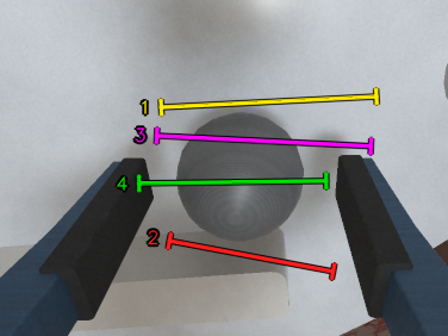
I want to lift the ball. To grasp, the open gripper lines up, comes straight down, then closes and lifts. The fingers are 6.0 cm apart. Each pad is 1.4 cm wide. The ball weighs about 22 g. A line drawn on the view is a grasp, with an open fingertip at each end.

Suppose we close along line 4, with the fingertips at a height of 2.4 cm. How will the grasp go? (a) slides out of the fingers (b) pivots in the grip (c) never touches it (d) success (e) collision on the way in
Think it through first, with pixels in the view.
Open fingertips: (139, 183) and (326, 180)
Way in: clear.
The fingers overlap it by 1.7 cm from their tips.
Width at the pads: 3.8 cm
Once gripped, the pads press on it about 10° from head-on.
Weight: about 22 g
Center of mass: (241, 174), 0.0 cm horizontally from the middle of where it's gripped
The pads can hold that.
Answer: d
